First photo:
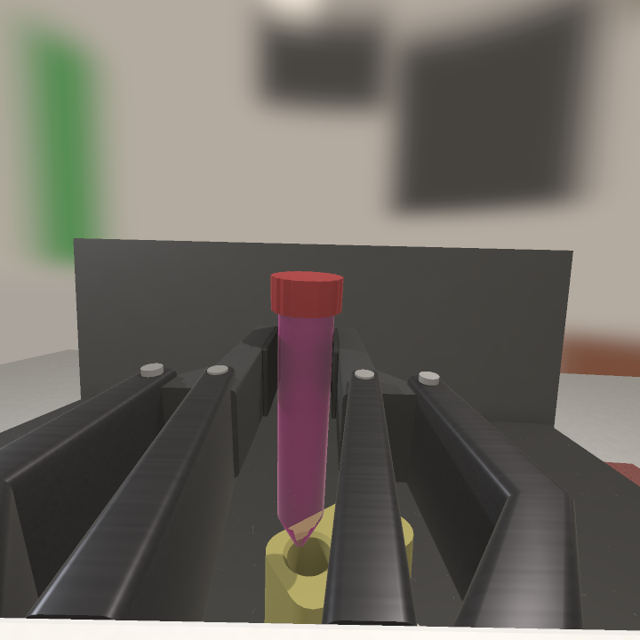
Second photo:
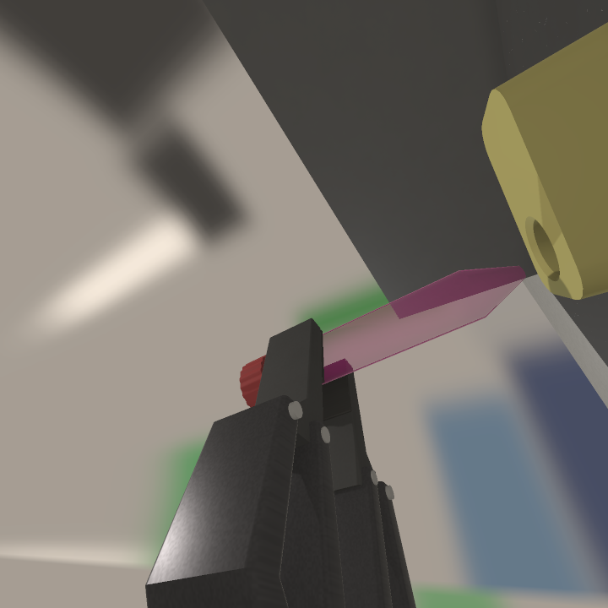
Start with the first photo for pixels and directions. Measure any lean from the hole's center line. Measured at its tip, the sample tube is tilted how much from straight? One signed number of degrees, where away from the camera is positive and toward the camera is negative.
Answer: +9.8°
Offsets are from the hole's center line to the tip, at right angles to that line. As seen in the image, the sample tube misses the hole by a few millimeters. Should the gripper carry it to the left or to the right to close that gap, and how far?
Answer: To the right, 4.8 mm
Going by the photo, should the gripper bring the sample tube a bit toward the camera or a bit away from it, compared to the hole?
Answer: A bit away from the camera, 3.0 mm.
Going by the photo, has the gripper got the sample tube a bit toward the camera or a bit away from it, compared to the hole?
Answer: A bit toward the camera, 3.0 mm.
